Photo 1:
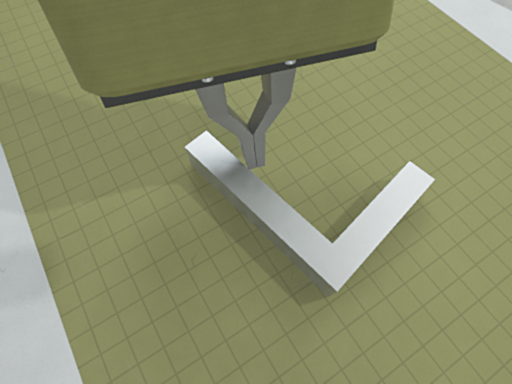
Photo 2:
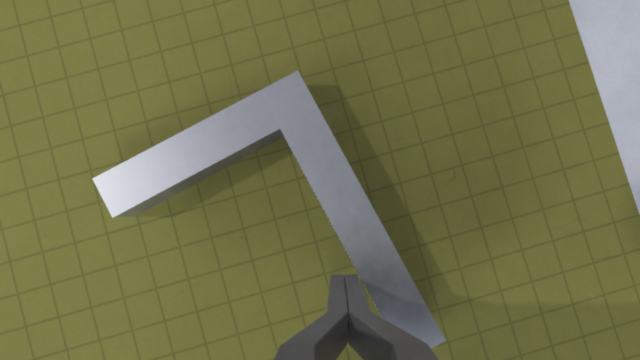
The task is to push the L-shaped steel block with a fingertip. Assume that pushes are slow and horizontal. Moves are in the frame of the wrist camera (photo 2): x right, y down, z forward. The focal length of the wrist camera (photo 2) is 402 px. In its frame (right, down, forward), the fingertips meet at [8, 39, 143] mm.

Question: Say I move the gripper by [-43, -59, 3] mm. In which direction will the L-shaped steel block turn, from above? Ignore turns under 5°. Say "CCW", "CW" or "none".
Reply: none
